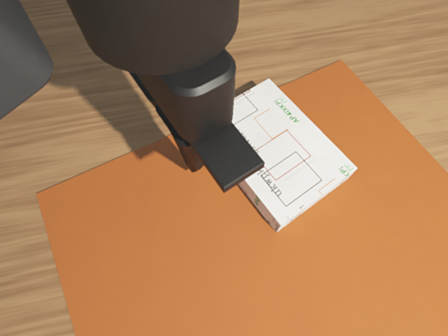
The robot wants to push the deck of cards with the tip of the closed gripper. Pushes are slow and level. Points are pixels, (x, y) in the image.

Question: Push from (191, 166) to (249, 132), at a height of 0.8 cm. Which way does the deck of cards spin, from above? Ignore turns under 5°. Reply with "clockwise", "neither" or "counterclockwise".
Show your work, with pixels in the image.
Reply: In the image, it goes mostly right.
The center of mass is at (272, 149).
The push's line passes above the center of mass.
Pushing right, above the center of mass, turns it clockwise.
Answer: clockwise
